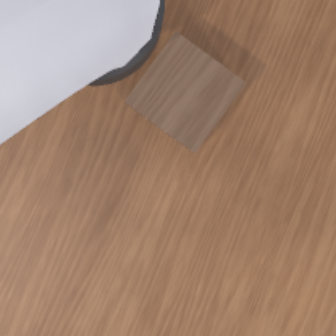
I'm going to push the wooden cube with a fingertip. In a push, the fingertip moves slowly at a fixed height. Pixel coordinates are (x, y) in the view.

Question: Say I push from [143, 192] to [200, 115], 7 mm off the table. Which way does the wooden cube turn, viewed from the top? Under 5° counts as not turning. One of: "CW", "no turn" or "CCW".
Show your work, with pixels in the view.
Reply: In the view, it goes mostly up.
The center of mass is at [184, 93].
The push's line passes right of the center of mass.
Pushing up, right of the center of mass, turns it counterclockwise.
Answer: CCW
